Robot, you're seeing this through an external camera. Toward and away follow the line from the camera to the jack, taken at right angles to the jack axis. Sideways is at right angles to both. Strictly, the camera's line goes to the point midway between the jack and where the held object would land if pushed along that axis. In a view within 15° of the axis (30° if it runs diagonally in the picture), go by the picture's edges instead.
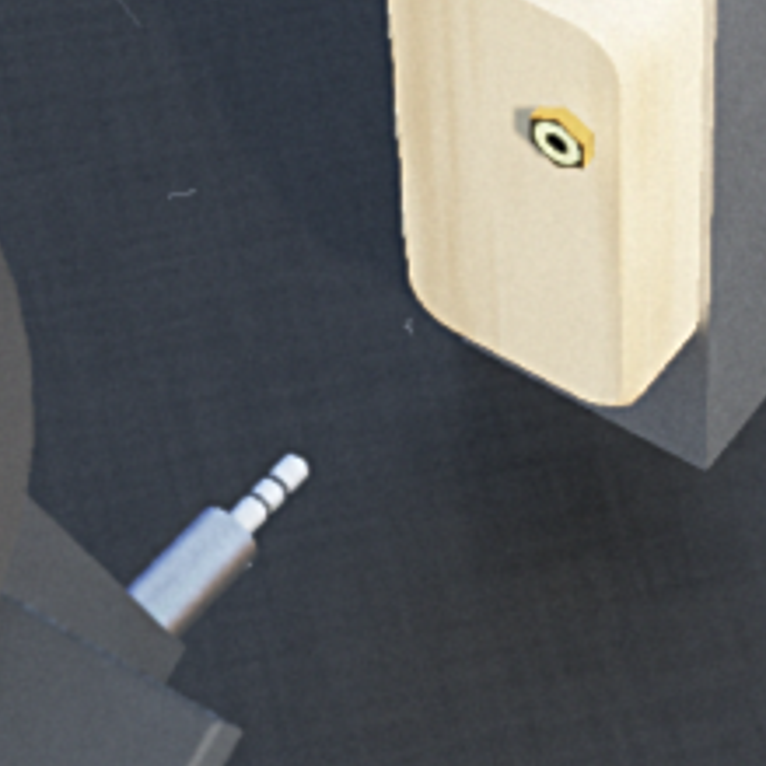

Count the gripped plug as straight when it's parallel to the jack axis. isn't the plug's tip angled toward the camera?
no
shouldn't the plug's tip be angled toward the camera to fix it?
yes
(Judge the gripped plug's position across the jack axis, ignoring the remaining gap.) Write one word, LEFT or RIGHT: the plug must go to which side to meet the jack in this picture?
LEFT
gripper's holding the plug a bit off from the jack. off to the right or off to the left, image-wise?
to the right
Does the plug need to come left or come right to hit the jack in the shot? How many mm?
Left, 3 mm
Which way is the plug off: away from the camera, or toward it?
toward
